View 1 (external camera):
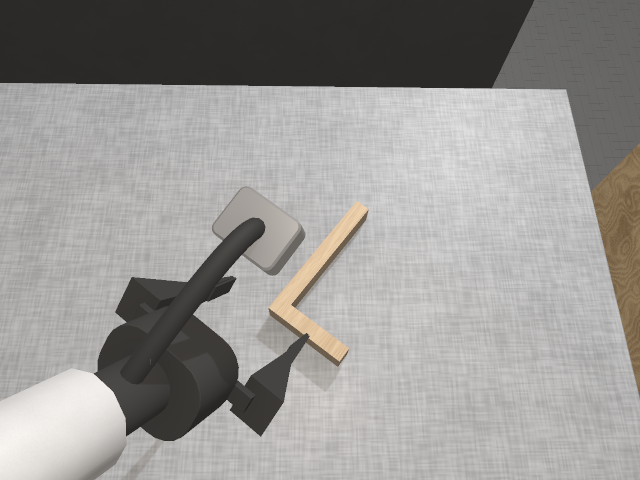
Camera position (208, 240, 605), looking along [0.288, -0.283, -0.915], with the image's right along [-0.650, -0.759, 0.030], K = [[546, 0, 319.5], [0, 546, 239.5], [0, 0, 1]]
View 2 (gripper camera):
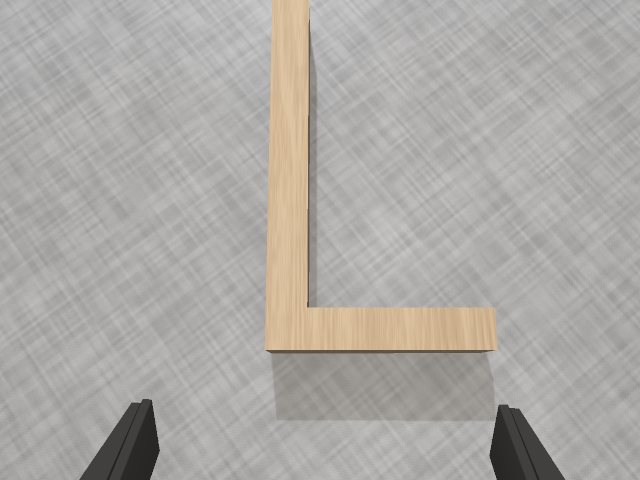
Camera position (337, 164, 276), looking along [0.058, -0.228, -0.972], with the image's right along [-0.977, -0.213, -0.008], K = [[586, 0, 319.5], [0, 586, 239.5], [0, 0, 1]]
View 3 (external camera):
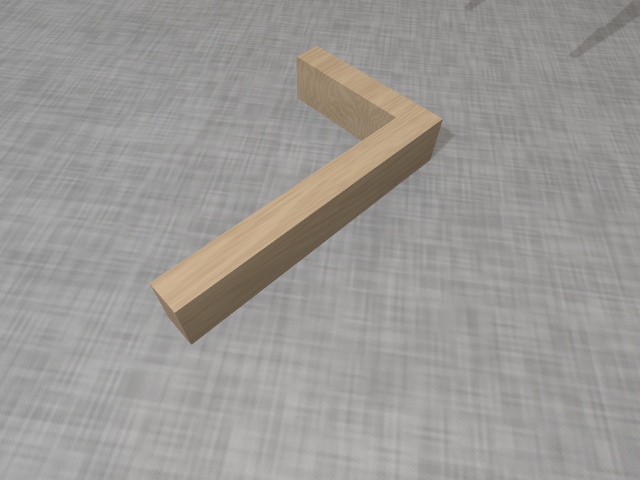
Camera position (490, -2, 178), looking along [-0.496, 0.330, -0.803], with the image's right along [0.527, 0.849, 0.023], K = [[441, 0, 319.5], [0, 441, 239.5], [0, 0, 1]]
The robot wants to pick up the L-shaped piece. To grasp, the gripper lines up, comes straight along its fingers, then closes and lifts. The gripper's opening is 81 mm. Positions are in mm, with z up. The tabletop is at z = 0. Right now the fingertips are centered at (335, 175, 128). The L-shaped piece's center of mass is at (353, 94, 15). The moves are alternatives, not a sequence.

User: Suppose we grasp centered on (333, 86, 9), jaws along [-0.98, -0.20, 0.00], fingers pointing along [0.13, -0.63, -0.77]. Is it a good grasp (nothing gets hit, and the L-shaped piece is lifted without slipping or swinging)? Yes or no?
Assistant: No

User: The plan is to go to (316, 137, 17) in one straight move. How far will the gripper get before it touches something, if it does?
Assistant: About 103 mm

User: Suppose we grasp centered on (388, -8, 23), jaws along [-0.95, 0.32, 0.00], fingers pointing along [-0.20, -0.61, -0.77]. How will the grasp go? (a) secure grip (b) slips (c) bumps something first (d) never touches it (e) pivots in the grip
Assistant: e

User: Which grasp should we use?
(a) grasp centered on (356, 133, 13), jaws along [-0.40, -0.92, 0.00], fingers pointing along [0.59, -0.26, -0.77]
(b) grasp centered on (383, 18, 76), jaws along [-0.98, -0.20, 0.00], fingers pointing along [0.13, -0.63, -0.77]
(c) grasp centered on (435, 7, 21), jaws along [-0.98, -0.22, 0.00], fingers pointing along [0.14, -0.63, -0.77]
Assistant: (a)

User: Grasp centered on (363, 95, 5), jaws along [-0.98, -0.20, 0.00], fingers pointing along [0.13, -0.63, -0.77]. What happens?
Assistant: A finger hits the table on the way in.

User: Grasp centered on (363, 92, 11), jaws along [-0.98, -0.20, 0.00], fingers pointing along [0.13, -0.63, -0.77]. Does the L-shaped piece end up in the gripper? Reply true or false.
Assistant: true

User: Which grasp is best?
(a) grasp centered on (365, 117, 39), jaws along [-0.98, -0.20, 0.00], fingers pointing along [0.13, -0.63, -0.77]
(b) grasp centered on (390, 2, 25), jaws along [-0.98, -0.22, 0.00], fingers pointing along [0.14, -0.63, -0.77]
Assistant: (b)
